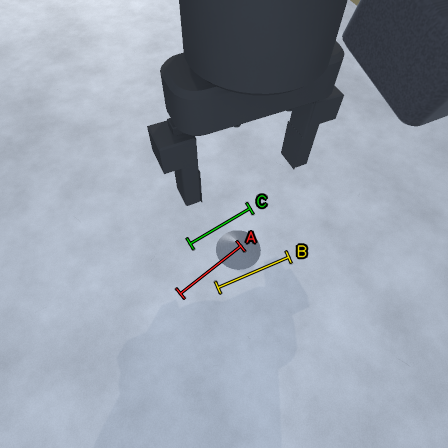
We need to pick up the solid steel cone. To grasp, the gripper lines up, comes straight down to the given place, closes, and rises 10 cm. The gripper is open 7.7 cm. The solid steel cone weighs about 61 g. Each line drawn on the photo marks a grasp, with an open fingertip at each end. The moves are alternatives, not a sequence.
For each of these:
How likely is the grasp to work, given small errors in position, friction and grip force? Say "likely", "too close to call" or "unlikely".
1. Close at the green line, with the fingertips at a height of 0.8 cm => unlikely
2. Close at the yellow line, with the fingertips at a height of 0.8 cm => unlikely
